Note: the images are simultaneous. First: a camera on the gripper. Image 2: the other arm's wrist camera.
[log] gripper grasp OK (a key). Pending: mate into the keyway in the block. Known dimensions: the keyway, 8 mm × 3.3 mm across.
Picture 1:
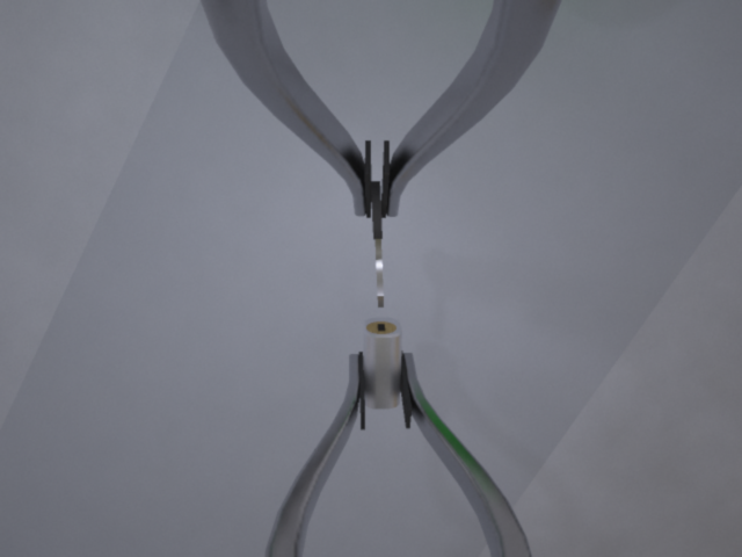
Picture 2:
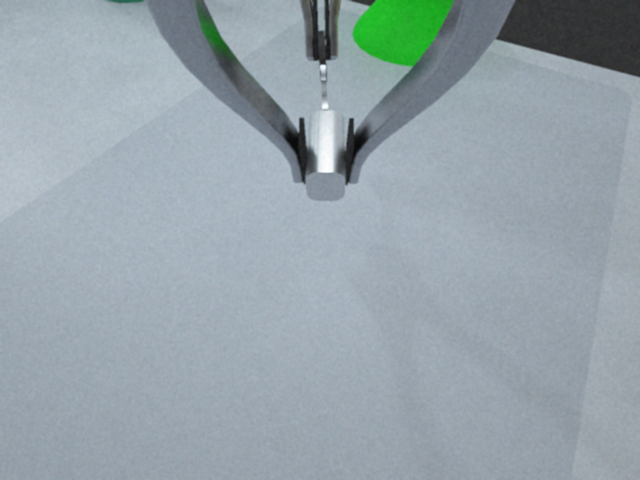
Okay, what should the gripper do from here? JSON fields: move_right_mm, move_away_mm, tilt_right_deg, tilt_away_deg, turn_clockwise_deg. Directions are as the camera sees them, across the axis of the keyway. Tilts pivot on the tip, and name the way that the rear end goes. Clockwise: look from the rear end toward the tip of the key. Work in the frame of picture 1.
{"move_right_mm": 0.3, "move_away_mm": -1.2, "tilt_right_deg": 3, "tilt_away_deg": 0, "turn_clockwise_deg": -3}
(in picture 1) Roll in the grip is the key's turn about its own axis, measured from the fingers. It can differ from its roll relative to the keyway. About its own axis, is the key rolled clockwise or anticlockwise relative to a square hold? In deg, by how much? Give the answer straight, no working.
0 degrees
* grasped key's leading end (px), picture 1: (380, 306)
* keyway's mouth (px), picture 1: (381, 327)
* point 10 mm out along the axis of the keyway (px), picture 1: (381, 306)
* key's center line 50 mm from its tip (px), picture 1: (375, 186)
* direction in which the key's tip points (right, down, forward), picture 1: [0.04, 0.94, 0.33]
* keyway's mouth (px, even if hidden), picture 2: (325, 123)
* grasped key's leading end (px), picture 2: (325, 110)
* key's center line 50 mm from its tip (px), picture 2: (322, 46)
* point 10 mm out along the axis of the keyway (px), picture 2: (325, 108)
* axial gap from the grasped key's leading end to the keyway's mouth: 9.3 mm
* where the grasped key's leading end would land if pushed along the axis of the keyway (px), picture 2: (325, 125)
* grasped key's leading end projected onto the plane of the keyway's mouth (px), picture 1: (380, 326)
